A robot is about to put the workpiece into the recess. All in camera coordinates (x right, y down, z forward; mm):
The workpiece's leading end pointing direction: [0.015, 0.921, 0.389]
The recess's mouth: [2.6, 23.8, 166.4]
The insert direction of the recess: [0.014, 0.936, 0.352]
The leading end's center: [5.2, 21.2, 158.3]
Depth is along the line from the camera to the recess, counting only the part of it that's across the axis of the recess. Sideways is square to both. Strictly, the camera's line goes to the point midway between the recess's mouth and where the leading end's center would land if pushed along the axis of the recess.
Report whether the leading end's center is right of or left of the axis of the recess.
right
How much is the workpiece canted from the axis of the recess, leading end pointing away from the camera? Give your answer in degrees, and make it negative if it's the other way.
2
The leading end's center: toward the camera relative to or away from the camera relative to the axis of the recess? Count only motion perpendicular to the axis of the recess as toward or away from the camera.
toward
